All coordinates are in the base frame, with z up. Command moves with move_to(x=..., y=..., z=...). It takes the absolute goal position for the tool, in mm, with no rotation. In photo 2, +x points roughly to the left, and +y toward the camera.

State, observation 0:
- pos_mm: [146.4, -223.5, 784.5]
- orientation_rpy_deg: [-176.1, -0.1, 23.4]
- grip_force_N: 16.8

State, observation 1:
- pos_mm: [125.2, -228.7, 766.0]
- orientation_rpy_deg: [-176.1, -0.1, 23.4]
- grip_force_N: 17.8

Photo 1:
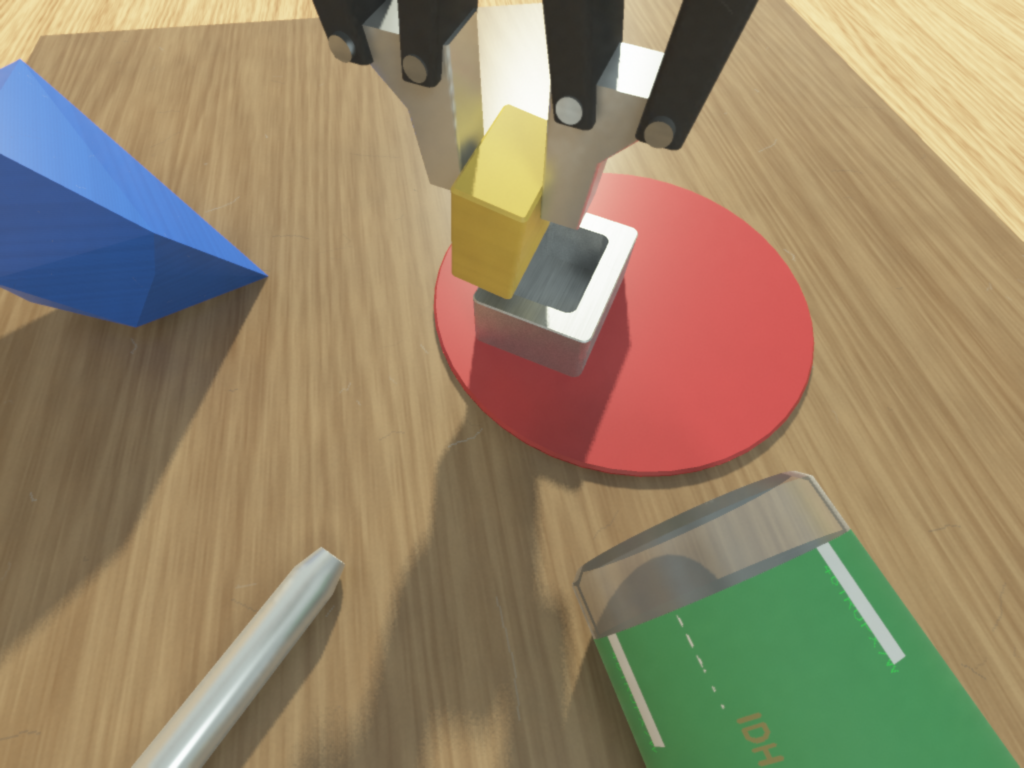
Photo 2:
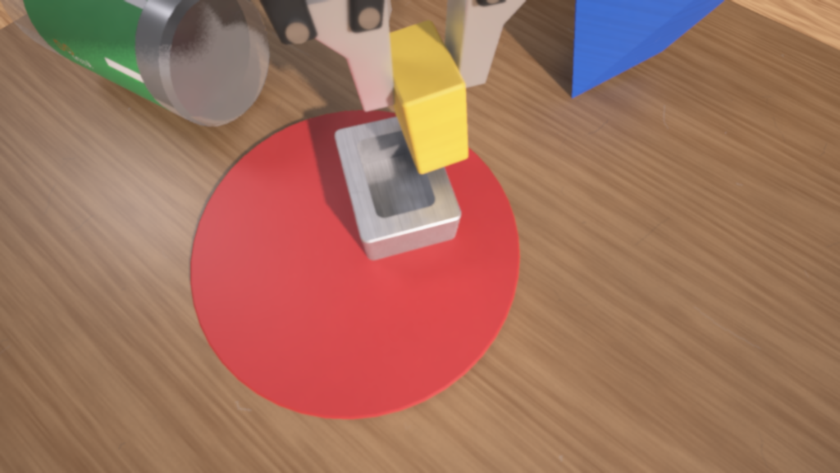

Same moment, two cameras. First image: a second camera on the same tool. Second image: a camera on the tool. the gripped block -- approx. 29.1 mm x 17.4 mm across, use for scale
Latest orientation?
[-176.1, -0.1, 23.4]

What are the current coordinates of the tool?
[125.2, -228.7, 766.0]
